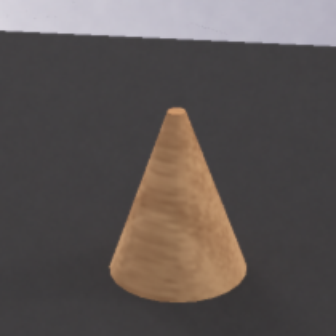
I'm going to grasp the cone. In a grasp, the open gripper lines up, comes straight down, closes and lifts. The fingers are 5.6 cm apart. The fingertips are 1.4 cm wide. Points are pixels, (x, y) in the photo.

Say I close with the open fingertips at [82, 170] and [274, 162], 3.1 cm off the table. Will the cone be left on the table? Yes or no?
No
